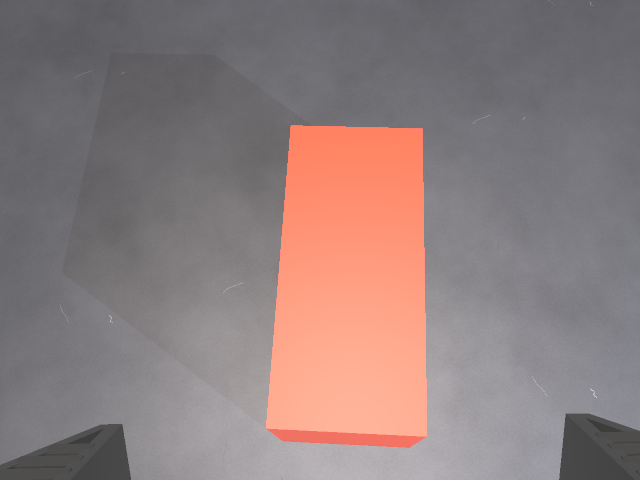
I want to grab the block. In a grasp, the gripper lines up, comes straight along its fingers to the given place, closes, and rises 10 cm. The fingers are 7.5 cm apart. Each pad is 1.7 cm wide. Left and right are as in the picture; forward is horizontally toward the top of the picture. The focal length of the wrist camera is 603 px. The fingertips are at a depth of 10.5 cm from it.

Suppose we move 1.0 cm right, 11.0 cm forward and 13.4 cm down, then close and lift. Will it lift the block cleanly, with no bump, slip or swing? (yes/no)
yes
